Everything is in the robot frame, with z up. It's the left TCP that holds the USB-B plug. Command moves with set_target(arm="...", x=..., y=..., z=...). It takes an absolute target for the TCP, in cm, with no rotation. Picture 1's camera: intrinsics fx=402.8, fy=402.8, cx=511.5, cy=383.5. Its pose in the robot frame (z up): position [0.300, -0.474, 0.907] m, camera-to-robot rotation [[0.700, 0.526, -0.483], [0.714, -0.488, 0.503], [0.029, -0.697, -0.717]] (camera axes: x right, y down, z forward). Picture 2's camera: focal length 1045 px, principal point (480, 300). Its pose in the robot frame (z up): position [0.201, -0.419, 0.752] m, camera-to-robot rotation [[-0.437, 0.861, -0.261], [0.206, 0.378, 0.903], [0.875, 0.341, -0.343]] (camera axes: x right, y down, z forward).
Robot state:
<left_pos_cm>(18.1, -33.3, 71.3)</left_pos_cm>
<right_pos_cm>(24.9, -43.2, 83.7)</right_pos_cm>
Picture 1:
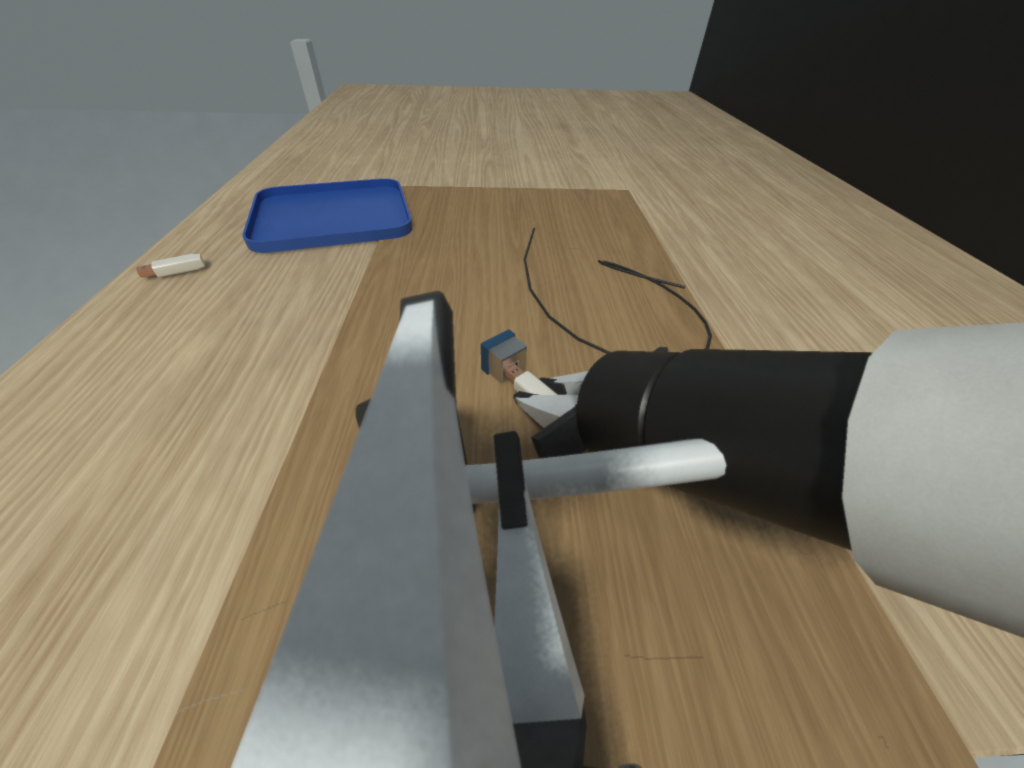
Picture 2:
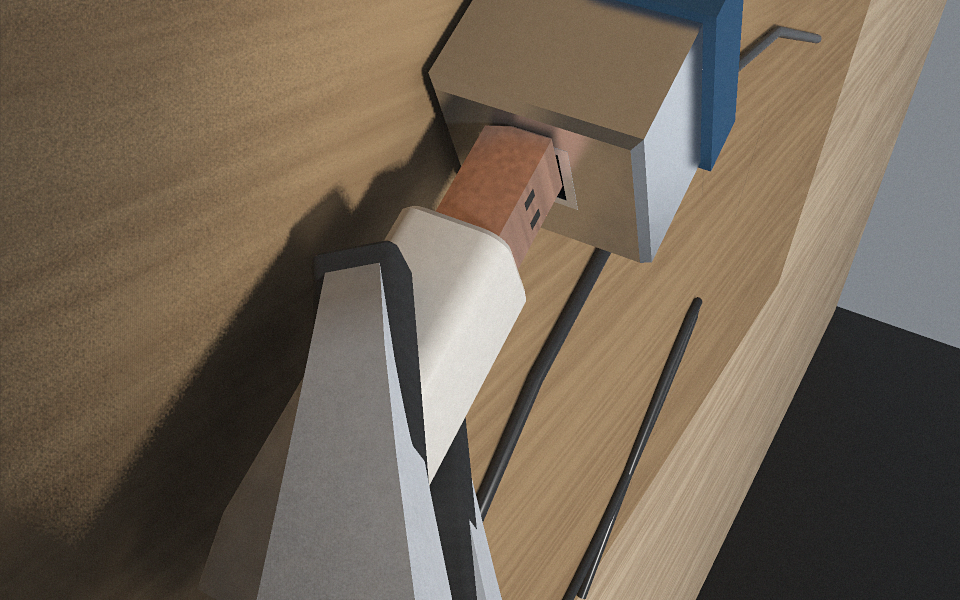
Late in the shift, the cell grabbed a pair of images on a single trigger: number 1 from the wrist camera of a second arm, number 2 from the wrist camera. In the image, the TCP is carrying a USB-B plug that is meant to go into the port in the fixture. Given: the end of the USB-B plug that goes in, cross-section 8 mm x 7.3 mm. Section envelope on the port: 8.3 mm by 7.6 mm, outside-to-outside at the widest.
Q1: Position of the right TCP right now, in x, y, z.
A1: (24.9, -43.2, 83.7)
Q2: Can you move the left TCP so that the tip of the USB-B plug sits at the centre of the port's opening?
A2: set_target(arm="left", x=18.1, y=-33.0, z=71.3)
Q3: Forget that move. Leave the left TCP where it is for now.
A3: set_target(arm="left", x=18.1, y=-33.3, z=71.3)
